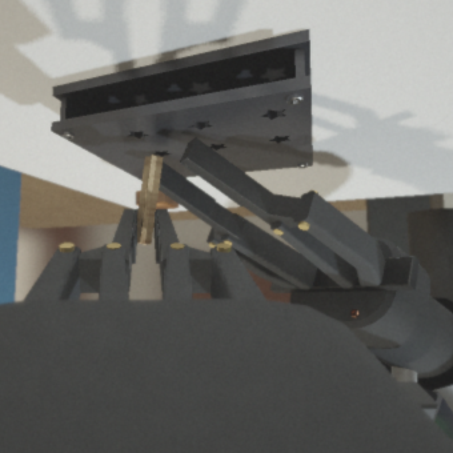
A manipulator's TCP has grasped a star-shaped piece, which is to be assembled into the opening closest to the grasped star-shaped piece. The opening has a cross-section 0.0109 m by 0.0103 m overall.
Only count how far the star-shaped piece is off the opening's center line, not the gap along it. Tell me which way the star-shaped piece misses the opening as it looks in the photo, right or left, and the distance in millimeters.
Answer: Right, 8.1 millimeters
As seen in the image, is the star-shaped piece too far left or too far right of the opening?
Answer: Too far right
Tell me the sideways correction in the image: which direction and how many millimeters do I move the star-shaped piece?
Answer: Left, 8.1 mm
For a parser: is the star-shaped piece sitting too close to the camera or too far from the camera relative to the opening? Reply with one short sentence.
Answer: It is too far from the camera.
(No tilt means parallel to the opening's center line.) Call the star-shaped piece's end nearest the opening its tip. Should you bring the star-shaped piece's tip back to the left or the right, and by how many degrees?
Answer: The left, 7°
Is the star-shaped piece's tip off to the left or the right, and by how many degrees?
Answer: The right, 7°
